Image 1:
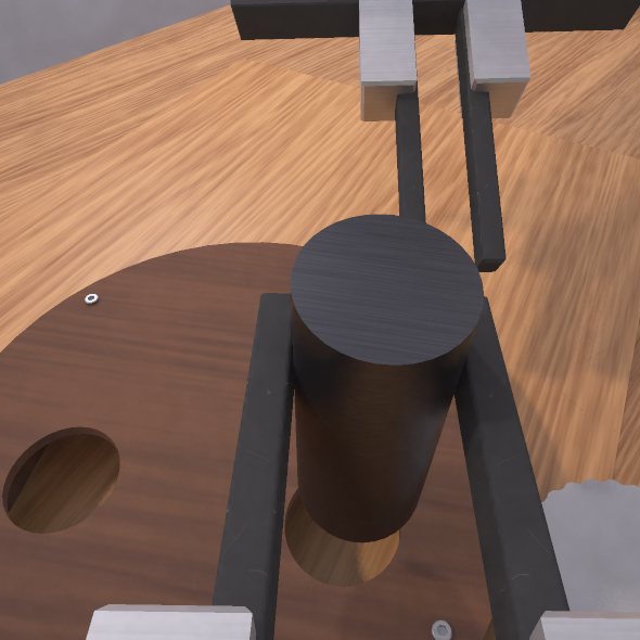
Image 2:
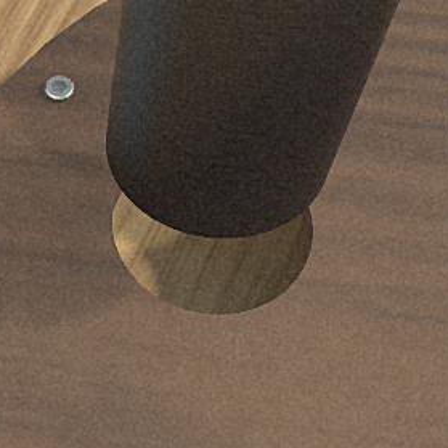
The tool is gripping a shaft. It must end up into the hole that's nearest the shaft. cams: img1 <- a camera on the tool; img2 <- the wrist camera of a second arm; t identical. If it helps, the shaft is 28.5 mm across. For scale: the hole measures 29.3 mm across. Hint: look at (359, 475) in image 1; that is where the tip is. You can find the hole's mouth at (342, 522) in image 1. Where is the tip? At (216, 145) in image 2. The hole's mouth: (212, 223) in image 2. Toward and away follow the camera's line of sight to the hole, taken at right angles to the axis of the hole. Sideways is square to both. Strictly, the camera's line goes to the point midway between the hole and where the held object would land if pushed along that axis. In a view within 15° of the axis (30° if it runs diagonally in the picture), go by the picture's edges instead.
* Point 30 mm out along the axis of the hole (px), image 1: (345, 461)
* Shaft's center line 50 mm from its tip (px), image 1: (376, 355)
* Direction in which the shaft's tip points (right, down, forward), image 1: [-0.03, 0.71, 0.71]
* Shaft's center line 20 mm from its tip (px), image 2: (245, 34)
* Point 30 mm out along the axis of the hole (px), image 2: (256, 104)
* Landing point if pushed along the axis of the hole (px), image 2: (189, 229)
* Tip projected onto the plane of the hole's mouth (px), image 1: (356, 519)
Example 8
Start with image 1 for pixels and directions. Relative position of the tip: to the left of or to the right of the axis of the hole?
Right
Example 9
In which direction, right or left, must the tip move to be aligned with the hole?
Left
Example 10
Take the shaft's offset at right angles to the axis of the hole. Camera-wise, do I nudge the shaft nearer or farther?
nearer
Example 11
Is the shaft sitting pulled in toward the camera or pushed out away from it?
Pushed out away from the camera, 1 mm.
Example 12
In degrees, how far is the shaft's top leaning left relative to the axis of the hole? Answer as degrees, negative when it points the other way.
-1
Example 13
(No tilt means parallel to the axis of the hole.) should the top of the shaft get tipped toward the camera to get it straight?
no
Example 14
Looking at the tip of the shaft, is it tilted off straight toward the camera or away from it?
Away
